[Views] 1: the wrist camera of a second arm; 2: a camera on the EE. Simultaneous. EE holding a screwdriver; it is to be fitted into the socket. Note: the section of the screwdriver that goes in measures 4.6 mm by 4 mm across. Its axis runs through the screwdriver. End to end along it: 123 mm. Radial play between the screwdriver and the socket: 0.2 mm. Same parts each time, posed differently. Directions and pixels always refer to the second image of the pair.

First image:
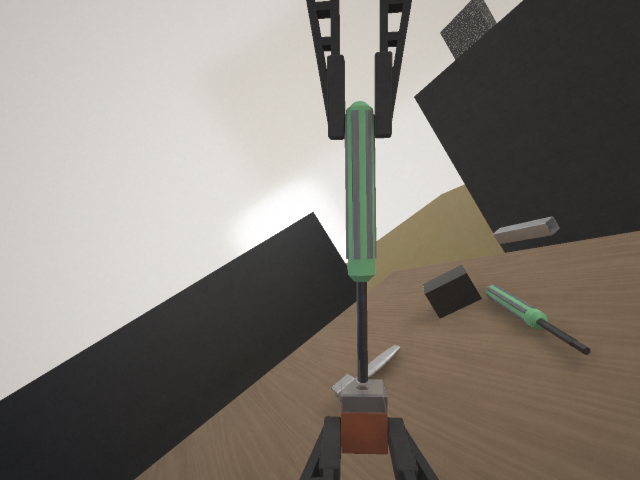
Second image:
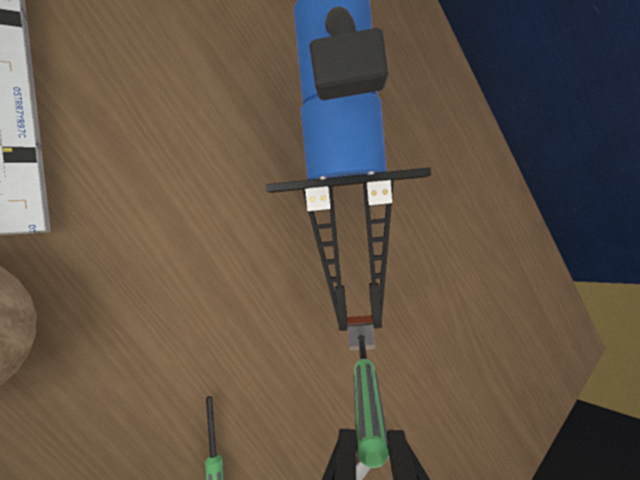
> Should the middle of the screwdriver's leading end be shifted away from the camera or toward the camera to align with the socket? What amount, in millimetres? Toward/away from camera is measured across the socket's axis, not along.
0.2 mm away
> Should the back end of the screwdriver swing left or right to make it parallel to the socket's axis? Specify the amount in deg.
0°
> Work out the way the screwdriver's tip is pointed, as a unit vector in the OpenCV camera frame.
[0.06, -0.10, 0.99]

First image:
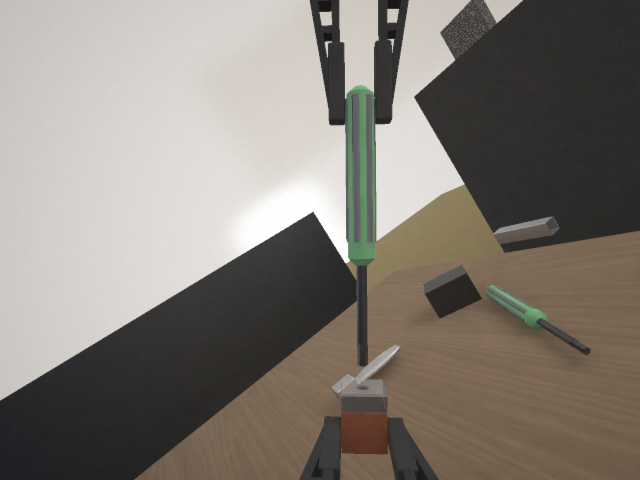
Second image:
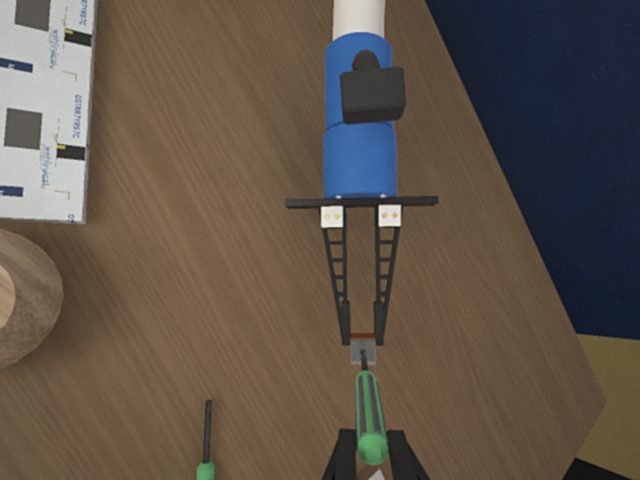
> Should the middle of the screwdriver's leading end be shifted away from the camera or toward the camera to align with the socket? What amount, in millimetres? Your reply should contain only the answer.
0.0 mm
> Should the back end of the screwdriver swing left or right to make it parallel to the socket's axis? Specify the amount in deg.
0°
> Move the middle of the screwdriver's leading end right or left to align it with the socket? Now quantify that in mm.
0.0 mm
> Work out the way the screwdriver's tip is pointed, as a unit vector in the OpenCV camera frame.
[0.07, 0.03, 1.00]
